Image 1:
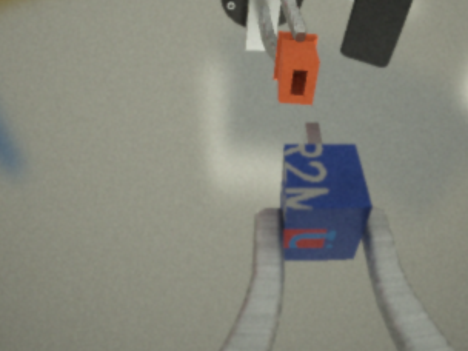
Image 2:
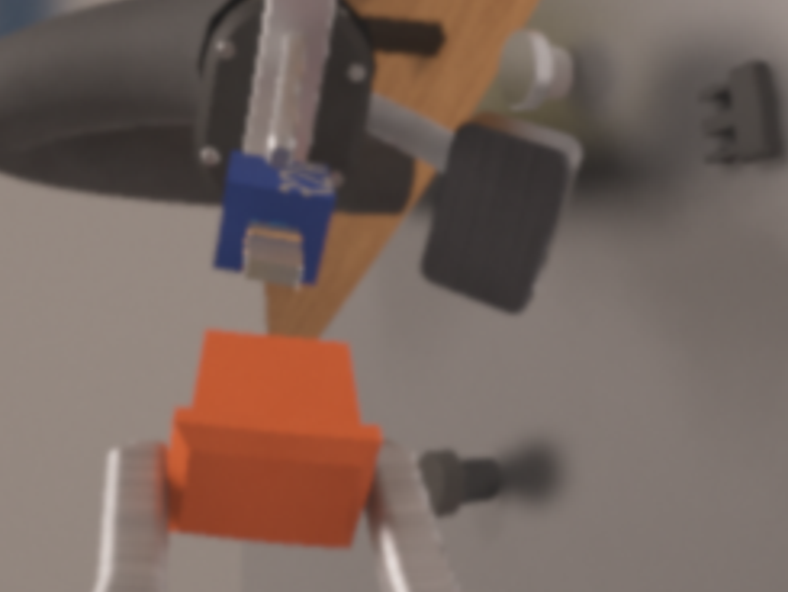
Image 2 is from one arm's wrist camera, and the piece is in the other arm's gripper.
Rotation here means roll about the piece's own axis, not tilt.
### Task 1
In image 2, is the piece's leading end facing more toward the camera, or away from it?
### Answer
toward
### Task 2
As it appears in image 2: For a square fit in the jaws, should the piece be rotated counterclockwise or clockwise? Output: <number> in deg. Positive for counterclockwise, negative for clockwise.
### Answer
0
